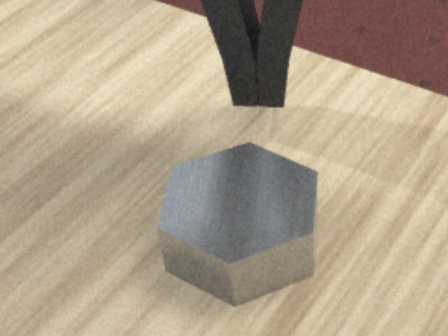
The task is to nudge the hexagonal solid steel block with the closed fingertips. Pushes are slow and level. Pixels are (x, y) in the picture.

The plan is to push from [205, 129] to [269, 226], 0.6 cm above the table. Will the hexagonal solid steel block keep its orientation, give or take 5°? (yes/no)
no
